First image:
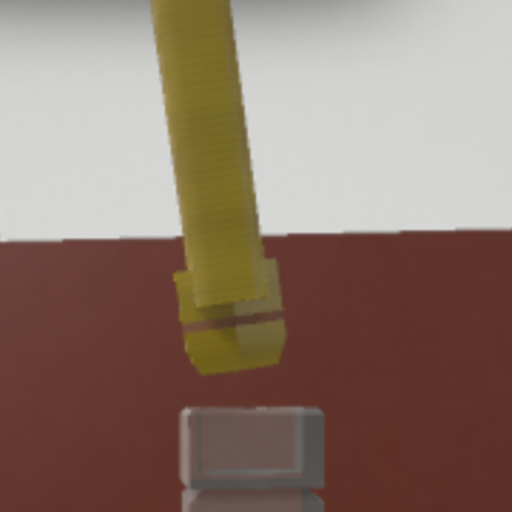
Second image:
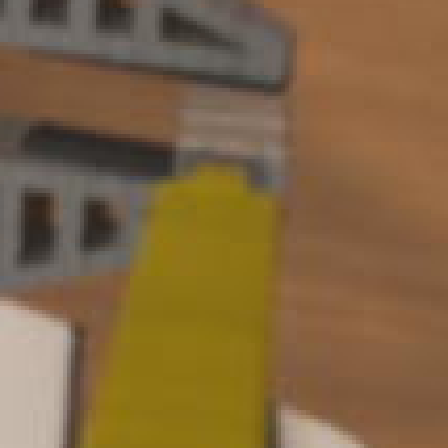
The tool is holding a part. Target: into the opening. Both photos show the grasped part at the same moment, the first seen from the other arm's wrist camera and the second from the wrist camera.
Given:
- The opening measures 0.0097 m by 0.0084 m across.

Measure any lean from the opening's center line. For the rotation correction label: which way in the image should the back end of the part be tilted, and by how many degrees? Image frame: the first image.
Right, 8°
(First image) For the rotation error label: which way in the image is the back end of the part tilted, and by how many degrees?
Left, 8°
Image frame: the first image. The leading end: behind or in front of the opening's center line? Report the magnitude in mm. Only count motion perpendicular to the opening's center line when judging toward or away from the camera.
In front, 1 mm
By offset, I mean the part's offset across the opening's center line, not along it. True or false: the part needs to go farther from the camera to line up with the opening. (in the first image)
True
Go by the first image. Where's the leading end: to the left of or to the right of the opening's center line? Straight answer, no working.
Left
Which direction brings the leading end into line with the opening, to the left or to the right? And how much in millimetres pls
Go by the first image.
Right, 1 mm
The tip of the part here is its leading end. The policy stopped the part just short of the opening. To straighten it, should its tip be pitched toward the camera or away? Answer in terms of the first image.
Its tip should be pitched toward the camera.
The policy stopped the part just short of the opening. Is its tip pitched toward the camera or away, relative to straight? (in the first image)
Its tip is pitched away from the camera.
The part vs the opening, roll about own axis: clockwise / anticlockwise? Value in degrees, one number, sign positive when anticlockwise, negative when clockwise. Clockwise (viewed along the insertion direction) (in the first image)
-2
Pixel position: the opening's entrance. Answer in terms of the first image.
[248, 408]
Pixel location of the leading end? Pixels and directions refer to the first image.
[238, 369]
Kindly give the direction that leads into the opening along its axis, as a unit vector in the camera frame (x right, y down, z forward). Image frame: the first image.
[0.01, 0.99, 0.14]
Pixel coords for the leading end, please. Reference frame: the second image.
[219, 196]
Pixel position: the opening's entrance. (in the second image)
[230, 192]
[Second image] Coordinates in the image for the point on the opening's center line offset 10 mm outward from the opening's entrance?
[228, 235]
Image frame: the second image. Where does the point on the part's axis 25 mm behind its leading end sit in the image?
[204, 281]
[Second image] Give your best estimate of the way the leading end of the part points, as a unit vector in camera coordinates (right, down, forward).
[0.08, -0.19, 0.98]
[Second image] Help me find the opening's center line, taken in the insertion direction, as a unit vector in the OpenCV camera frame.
[0.06, -0.32, 0.94]
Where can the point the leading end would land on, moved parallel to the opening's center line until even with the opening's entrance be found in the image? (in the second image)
[220, 183]
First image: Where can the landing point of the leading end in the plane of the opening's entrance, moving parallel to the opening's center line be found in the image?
[238, 408]
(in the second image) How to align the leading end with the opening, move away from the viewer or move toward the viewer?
Away
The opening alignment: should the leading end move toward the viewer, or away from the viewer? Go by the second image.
Away
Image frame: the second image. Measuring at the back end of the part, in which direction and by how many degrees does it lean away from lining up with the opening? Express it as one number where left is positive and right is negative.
+2°
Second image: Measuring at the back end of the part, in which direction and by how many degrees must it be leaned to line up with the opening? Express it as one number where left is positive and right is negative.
-2°
